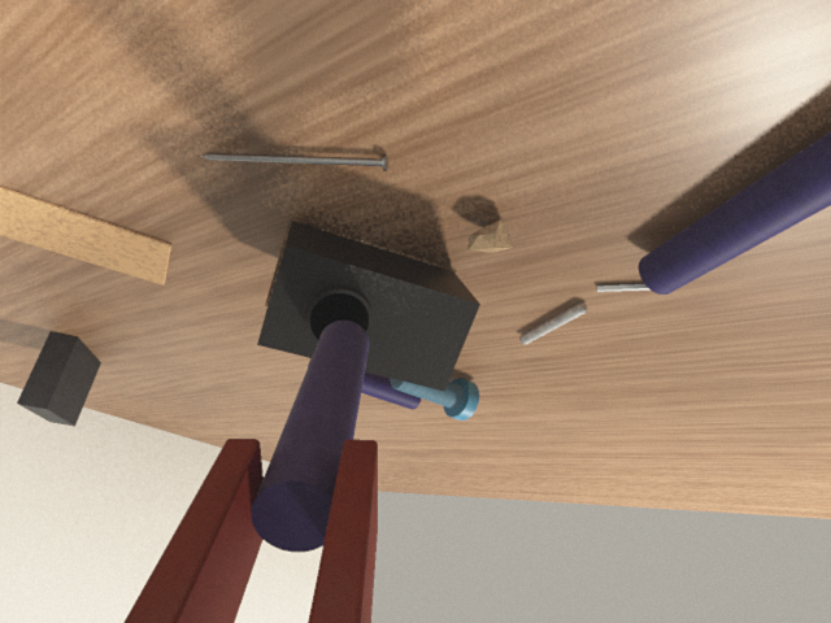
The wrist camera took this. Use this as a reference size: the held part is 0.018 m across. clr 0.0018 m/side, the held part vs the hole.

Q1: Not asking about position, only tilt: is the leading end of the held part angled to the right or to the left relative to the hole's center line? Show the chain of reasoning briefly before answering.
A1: Leading end at (344, 343)
50 mm back along its center line: (324, 414)
If it were straight, that would be at (352, 416)
The difference has a component of 27.5 px to the left
At about 3.67 px/mm, that's 27.5 / 3.67 = 7.5 mm
Its back end leans asin(7.5 / 50) = 9° that way, so its leading end points to the right
=> right

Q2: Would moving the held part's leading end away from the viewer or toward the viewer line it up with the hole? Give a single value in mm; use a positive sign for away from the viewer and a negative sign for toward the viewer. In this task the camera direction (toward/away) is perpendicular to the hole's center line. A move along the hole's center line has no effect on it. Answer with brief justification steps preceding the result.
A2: Leading end at (344, 343), hole at (339, 320)
Gap along the axis ≈ 6.0 mm
Pushed straight in, it lands at (343, 336)
Its miss has a component of 16.3 px away from the viewer
Scale that way ≈ 2.49 px/mm
Offset = 16.3 / 2.49 = 6.5 mm
=> -6.5

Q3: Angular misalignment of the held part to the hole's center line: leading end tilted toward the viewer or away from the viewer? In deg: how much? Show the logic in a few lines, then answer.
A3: Leading end at (344, 343)
50 mm back along its center line: (324, 414)
If it were straight, that would be at (352, 416)
The difference has a component of 3.9 px toward the viewer
At about 3.14 px/mm, that's 3.9 / 3.14 = 1.2 mm
Its back end leans asin(1.2 / 50) = 1° that way, so its leading end points away from the viewer
=> away, 1°
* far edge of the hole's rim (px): (342, 347)
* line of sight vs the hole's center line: 22°
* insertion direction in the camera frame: [-0.16, -0.35, 0.92]
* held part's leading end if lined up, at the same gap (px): (340, 327)
